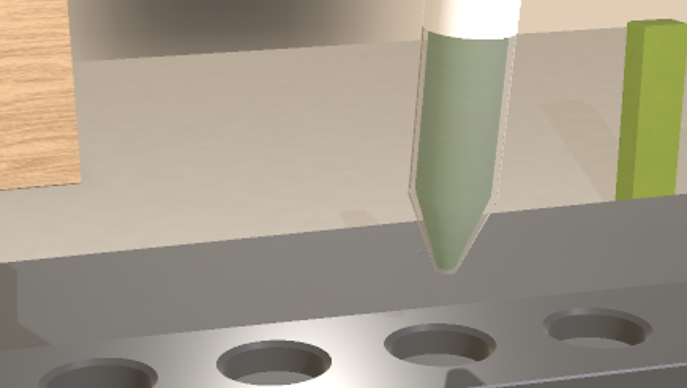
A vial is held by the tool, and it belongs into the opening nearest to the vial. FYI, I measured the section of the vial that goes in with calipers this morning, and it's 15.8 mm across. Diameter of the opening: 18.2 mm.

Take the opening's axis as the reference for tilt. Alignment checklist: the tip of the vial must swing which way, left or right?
right
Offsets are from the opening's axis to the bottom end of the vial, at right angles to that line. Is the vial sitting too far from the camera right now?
Yes
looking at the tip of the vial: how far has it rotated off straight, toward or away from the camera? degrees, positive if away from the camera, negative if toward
+3°
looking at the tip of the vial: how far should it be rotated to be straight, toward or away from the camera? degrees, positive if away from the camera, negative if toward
-3°
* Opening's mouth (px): [440, 344]
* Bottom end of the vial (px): [445, 270]
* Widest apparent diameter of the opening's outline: 101 px
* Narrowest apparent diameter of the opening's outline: 39 px
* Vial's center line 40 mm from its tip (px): [467, 51]
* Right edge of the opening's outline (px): [491, 345]
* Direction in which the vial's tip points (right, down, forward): [-0.06, 0.90, 0.42]
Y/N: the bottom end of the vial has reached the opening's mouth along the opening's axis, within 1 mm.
No
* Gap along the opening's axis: 12 mm
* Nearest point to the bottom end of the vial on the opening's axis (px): [441, 281]
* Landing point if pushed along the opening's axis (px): [444, 331]
